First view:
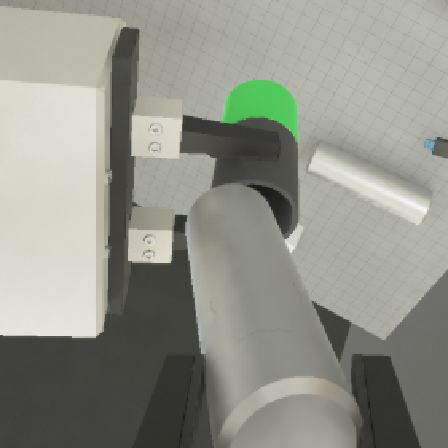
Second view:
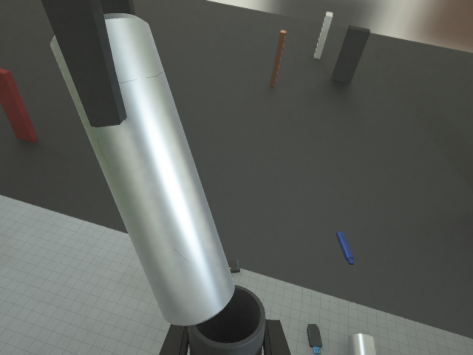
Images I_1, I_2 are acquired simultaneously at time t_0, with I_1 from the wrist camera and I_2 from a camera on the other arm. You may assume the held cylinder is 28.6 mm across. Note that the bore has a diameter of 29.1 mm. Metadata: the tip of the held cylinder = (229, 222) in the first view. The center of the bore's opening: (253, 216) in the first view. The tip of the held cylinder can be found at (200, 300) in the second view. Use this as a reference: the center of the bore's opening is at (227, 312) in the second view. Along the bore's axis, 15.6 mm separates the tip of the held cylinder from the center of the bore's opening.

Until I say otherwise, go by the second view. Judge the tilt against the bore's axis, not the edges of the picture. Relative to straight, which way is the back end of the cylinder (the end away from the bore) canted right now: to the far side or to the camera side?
Far side

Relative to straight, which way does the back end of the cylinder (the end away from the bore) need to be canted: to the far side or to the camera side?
Camera side

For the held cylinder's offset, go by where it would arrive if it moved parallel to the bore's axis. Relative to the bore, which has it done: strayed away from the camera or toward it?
toward
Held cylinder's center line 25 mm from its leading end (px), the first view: (239, 259)
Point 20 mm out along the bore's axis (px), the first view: (250, 257)
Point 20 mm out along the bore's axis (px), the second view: (228, 276)
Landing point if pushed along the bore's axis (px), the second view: (200, 329)
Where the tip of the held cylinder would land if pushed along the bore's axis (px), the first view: (232, 191)

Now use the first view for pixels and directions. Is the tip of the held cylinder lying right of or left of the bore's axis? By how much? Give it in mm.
8.1 mm left

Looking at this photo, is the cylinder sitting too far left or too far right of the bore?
It's sitting too far left.

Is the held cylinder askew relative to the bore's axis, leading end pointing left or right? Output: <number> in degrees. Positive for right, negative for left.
-10

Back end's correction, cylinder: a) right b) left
b
